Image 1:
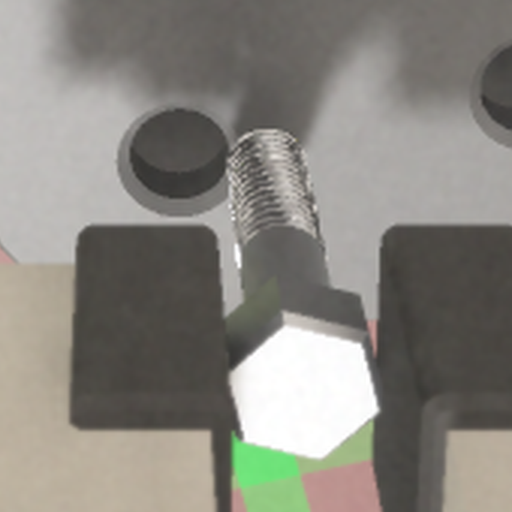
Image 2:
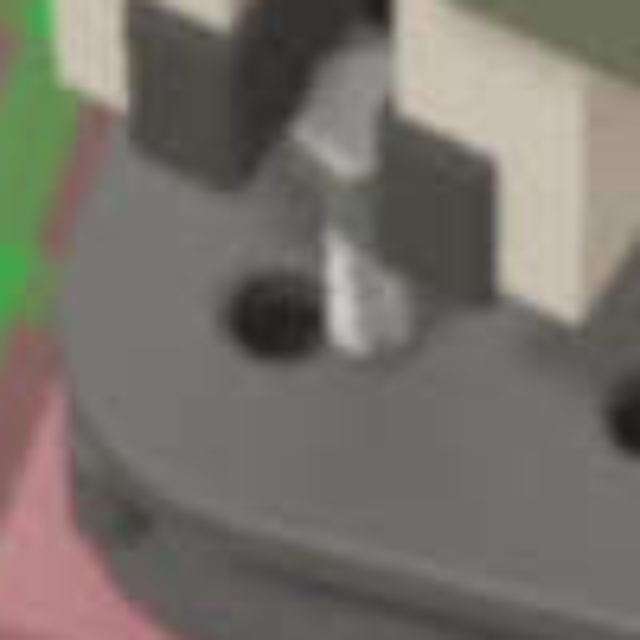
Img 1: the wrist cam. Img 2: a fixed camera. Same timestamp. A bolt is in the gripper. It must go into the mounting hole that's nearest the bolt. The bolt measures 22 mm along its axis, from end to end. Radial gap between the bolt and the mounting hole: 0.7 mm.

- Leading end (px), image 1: [266, 162]
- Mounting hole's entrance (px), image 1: [179, 160]
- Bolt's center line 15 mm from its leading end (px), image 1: [289, 305]
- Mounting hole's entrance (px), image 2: [282, 307]
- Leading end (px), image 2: [370, 319]
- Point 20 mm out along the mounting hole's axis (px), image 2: [275, 116]
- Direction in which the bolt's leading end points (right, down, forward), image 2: [0.01, 0.54, 0.84]
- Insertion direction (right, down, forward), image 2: [0.01, 0.54, 0.84]
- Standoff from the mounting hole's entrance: 1.7 mm
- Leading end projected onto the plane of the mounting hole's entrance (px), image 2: [370, 334]
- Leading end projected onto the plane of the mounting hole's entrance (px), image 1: [264, 148]
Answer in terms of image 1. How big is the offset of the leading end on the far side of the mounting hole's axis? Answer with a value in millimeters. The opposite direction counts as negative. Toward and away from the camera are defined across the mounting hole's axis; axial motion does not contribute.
-0.3
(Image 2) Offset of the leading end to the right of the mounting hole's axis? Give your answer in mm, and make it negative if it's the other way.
4.9
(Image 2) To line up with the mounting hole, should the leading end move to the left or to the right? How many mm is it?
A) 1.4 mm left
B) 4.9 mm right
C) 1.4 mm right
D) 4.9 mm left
D
